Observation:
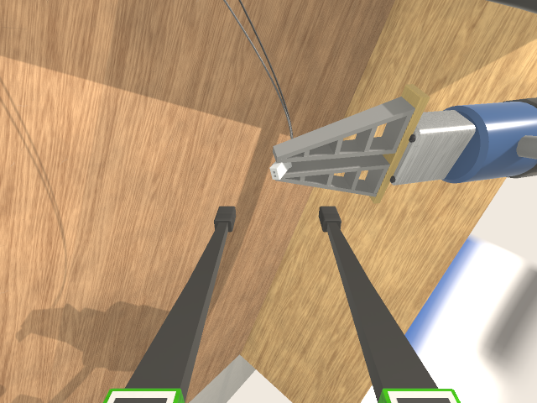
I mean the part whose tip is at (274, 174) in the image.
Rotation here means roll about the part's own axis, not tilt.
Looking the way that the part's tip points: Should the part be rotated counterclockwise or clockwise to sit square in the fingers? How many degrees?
Counterclockwise, 20°
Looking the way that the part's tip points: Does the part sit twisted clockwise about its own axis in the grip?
Yes
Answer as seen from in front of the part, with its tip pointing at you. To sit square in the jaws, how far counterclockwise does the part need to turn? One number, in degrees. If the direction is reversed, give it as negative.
-20
